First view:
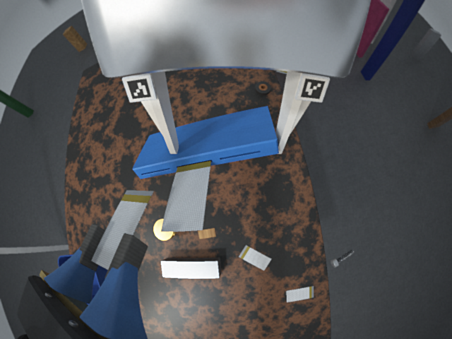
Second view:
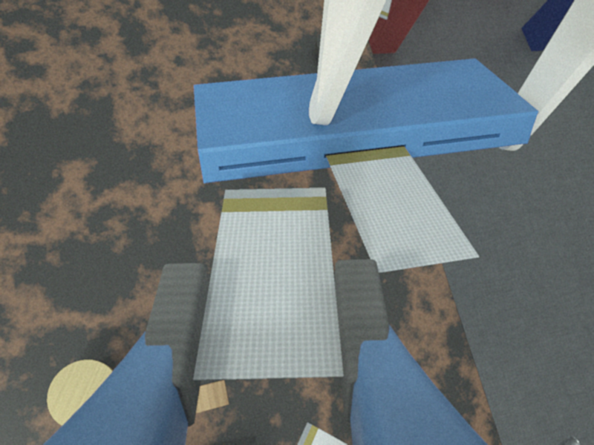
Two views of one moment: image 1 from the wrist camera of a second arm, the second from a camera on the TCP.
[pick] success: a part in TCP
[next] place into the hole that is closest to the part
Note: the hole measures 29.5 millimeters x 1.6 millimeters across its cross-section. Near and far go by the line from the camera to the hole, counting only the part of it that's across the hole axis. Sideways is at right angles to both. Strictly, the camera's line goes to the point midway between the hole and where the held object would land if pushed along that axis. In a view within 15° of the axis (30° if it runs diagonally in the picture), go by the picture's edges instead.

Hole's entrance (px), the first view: (155, 171)
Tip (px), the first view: (139, 190)
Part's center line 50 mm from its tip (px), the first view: (108, 253)
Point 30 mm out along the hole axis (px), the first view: (144, 201)
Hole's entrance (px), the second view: (263, 163)
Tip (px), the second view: (275, 189)
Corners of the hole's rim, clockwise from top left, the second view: (219, 167), (306, 156), (306, 160), (219, 171)
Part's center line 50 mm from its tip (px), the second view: (270, 335)
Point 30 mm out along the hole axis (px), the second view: (277, 220)
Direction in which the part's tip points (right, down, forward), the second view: [-0.02, -0.64, 0.77]
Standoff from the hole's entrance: 27 mm
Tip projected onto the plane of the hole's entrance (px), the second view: (262, 140)
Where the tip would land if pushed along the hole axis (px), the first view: (150, 164)
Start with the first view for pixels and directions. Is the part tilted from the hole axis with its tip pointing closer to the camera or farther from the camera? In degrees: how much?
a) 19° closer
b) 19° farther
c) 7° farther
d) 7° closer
d
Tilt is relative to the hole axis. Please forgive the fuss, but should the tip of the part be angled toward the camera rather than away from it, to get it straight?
No
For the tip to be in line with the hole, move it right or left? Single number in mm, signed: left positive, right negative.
-6
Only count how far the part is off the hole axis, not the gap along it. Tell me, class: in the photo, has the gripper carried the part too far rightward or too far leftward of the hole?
It has carried it too far leftward.
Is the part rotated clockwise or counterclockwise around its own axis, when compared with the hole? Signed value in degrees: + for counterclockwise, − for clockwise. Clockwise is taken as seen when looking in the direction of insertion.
0
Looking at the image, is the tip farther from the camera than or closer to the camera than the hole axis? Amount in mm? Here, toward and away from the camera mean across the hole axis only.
Closer, 6 mm
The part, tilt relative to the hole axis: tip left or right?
Right
